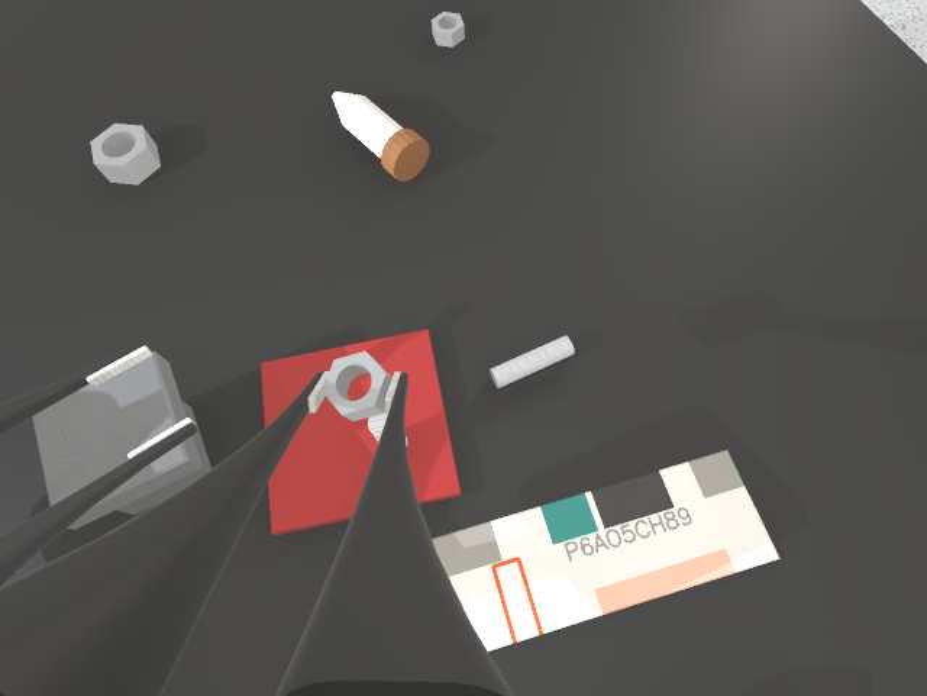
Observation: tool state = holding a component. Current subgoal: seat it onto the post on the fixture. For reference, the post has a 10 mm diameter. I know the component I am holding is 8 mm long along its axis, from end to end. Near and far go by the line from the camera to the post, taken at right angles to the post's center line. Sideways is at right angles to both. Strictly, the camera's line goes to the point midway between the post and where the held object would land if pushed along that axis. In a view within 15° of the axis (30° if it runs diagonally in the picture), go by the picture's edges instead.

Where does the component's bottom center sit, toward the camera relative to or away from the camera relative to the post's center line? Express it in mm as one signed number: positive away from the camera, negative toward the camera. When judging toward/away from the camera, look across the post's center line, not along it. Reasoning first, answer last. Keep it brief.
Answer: Bottom at [364, 390], post at [381, 421]
Gap along the axis ≈ 33.6 mm
Pushed straight on, it lands at [384, 424]
Its miss has a component of 4.3 px toward the camera
Scale that way ≈ 2.8 px/mm
Offset = 4.3 / 2.8 = 1.5 mm
=> -1.5
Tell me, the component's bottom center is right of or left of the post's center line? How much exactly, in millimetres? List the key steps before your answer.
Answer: Bottom at [364, 390], post at [381, 421]
Gap along the axis ≈ 33.6 mm
Pushed straight on, it lands at [384, 424]
Its miss has a component of 1.0 px right
Scale that way ≈ 3.03 px/mm
Offset = 1.0 / 3.03 = 0.3 mm
=> right, 0.3 mm
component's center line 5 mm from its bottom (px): [358, 385]
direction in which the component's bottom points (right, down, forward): [0.20, 0.33, 0.92]
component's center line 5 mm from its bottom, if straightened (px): [361, 384]
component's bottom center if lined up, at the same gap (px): [361, 387]
